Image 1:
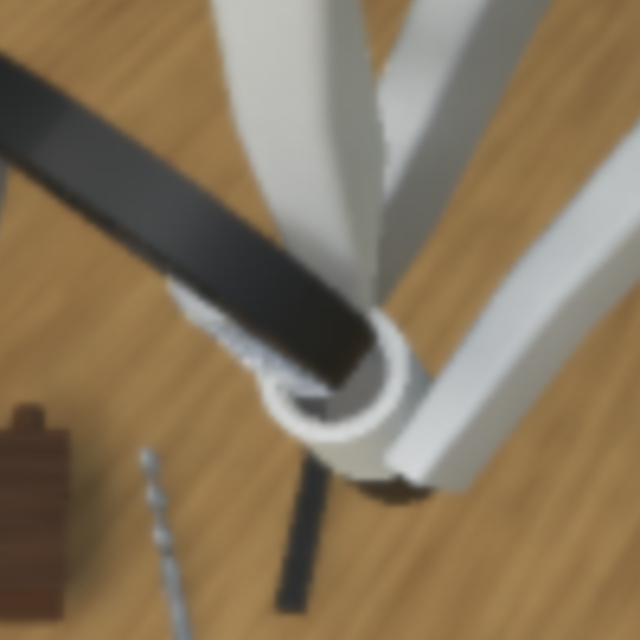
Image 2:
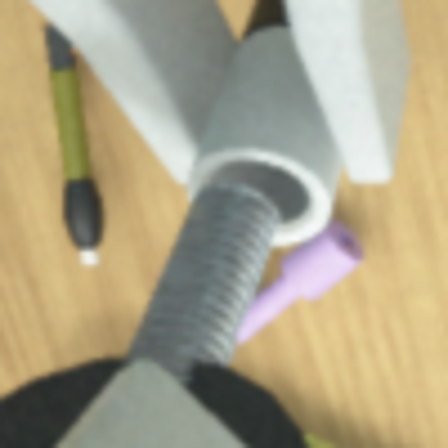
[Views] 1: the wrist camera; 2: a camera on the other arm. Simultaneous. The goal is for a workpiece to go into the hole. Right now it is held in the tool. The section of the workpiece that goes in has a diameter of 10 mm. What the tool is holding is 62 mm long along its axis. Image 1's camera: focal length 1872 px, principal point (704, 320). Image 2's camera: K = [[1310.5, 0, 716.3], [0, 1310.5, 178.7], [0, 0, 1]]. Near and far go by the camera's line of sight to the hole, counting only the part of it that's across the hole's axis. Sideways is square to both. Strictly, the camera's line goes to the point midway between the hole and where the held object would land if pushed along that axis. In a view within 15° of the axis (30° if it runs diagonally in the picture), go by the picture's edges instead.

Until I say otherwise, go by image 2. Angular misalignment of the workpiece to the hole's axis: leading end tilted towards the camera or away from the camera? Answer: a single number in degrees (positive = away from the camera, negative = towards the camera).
-4

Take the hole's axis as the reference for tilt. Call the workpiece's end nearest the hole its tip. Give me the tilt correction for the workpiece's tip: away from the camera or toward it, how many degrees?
Away from the camera, 4°

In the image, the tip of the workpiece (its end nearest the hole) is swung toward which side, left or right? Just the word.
right
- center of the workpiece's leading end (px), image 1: (316, 354)
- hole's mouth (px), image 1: (333, 369)
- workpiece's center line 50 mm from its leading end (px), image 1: (120, 188)
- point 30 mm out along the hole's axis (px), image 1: (257, 285)
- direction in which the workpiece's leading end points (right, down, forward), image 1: [0.12, 0.28, 0.95]
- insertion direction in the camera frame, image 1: [0.04, 0.28, 0.96]
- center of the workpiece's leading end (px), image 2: (238, 209)
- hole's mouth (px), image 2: (259, 198)
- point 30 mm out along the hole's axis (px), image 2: (186, 423)
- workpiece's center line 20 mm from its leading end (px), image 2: (178, 357)
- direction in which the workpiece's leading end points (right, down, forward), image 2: [0.06, -0.75, 0.66]
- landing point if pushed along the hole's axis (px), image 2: (241, 197)
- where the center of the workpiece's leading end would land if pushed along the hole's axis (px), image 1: (320, 358)

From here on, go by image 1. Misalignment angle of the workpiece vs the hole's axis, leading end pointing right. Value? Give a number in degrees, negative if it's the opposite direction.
5

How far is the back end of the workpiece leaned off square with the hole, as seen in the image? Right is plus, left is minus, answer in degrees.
-5°
